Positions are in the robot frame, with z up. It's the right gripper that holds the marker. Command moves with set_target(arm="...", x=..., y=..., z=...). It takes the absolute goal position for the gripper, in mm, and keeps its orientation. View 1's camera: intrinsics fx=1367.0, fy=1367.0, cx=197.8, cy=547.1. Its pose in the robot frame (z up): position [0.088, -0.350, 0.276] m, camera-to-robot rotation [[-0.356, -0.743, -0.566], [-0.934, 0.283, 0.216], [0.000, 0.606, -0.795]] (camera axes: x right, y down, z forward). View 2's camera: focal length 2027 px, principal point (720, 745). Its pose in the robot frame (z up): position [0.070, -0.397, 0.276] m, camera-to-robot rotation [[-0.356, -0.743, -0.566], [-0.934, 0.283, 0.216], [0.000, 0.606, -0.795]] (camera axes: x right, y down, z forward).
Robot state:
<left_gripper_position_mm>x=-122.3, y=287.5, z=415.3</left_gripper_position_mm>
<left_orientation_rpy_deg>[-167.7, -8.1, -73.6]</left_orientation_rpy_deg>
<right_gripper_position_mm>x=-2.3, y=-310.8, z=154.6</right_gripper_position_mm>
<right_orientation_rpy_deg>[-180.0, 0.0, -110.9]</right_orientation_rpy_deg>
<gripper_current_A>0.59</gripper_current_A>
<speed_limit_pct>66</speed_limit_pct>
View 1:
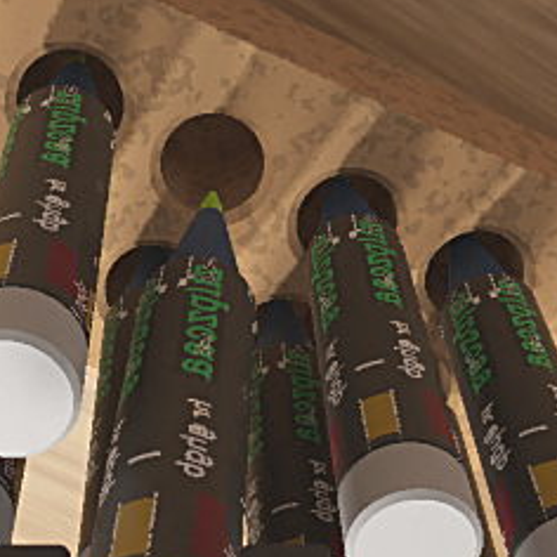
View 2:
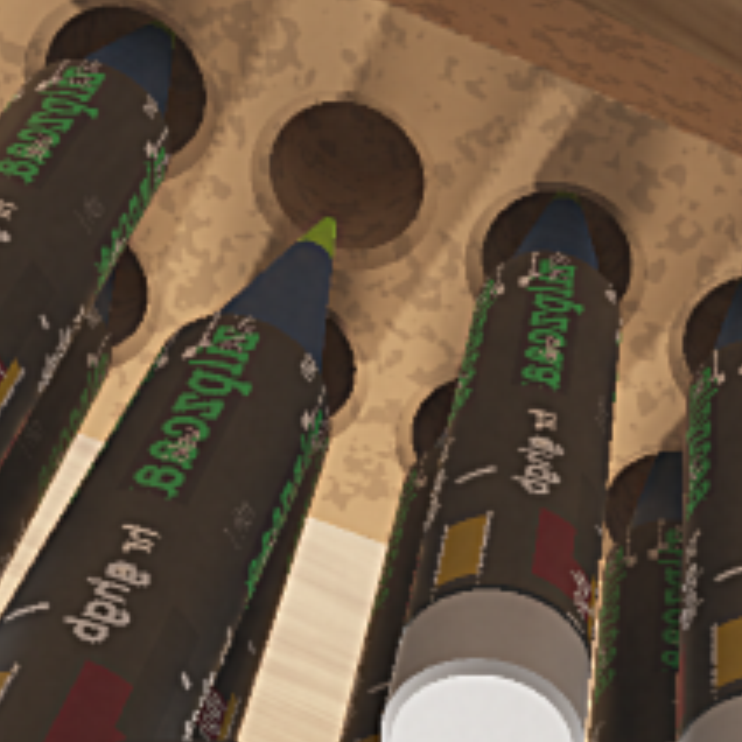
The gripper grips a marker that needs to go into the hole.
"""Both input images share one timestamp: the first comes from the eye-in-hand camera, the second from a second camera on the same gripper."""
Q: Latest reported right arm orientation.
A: [-180.0, 0.0, -110.9]

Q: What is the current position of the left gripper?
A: x=-122.3, y=287.5, z=415.3

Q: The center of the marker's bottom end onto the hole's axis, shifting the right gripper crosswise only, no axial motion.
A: set_target(arm="right", x=-2.2, y=-310.9, z=154.6)
